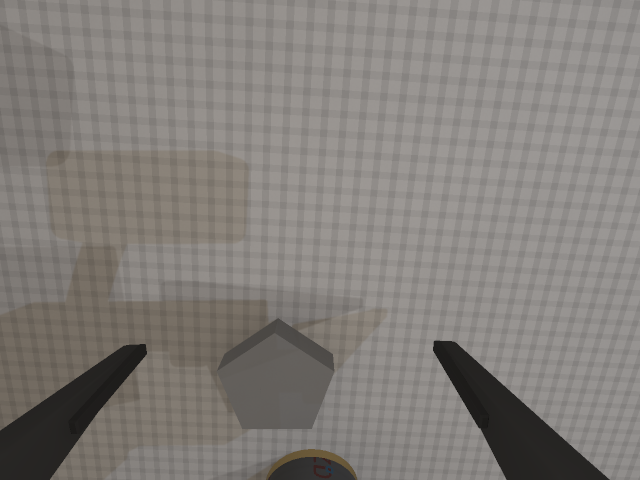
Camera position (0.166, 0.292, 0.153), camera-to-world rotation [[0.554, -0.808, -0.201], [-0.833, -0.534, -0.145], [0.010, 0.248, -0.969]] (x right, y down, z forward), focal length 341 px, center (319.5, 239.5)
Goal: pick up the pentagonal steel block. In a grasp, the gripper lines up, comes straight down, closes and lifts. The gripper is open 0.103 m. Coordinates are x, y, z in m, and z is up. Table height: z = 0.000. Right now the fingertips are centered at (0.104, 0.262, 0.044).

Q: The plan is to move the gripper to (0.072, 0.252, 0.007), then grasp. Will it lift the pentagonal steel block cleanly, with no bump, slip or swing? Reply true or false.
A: true

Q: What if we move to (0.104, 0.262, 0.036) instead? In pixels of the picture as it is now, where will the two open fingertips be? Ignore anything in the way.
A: (156, 337) and (426, 334)

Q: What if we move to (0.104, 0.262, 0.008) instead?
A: (183, 306) and (406, 304)
